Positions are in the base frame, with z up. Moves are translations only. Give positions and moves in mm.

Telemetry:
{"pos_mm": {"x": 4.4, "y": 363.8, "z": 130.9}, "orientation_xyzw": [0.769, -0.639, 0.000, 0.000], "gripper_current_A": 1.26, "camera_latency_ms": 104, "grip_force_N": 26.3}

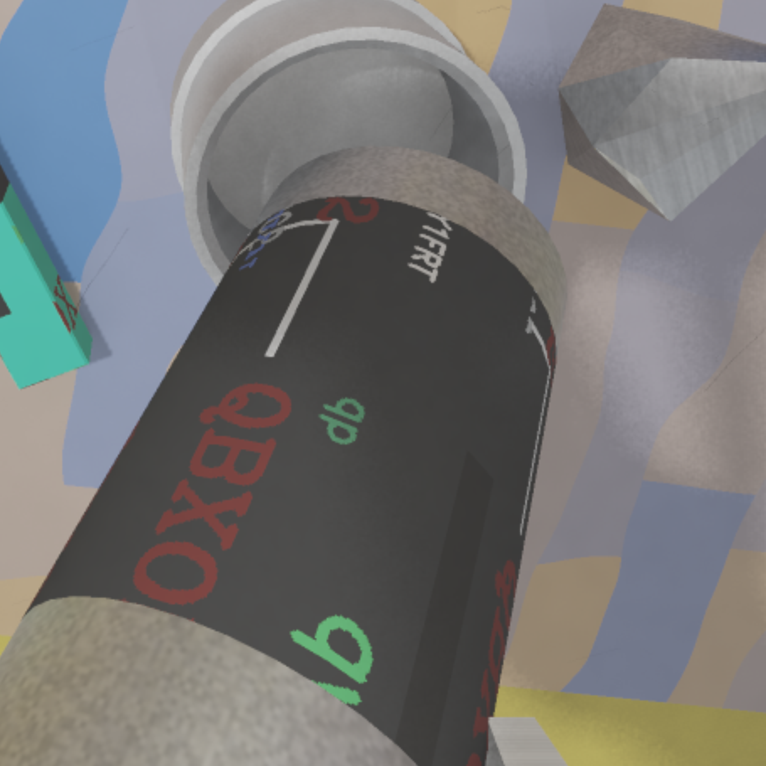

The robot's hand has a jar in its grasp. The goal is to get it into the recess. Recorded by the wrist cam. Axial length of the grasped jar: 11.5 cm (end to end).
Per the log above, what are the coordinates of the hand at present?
{"x": 4.4, "y": 363.8, "z": 130.9}
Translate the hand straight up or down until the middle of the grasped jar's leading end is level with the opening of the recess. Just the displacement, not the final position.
{"x": 0.0, "y": 0.0, "z": -11.8}
